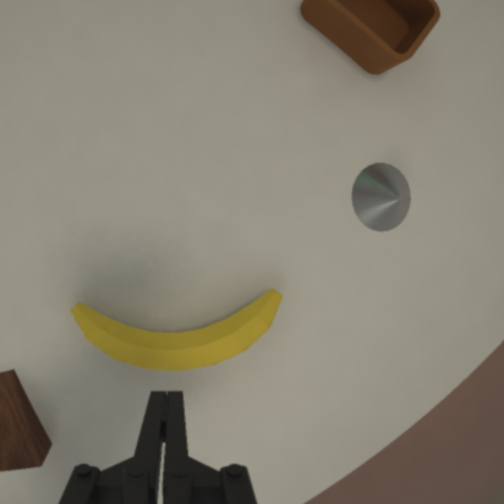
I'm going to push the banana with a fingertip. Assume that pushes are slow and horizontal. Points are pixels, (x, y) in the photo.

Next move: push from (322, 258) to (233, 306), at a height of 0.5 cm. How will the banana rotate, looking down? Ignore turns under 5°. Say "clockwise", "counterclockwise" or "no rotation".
no rotation
